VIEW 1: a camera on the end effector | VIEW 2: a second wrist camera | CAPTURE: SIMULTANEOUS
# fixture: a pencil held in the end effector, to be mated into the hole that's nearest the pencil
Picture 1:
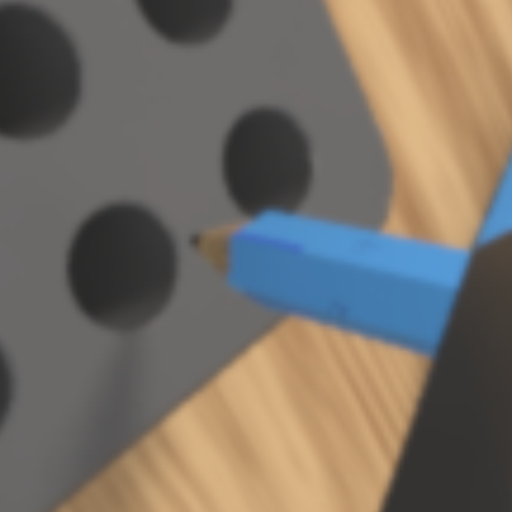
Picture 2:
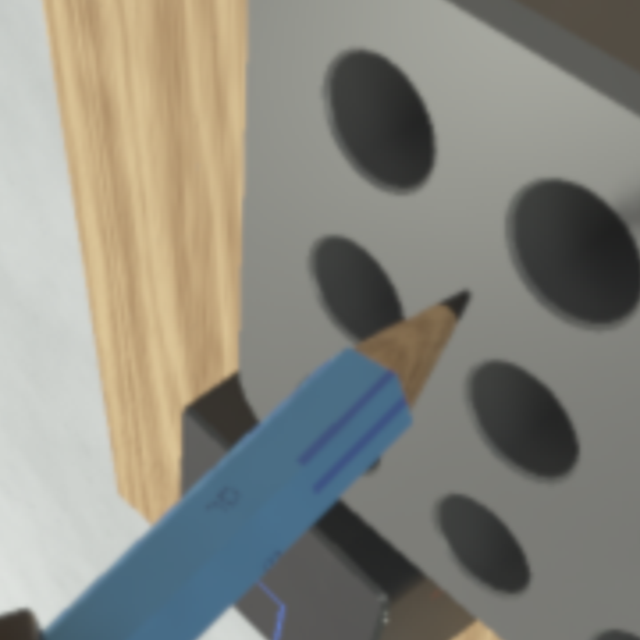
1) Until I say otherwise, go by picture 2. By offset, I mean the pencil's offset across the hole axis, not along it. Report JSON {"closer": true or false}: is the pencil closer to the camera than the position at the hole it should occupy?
{"closer": false}
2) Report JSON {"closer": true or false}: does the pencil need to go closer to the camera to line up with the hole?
{"closer": true}
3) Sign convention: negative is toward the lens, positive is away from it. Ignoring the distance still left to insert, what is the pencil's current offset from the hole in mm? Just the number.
3
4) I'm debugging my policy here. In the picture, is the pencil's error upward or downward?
Upward
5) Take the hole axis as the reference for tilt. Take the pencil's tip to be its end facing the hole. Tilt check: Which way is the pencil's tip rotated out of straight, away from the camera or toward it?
The tip is rotated 8° away from the camera.
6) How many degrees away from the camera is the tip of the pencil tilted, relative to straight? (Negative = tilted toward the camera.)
8°
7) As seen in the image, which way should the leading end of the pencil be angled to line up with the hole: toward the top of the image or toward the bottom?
bottom
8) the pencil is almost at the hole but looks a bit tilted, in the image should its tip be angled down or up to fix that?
its tip should be angled down.
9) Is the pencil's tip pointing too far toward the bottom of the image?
No
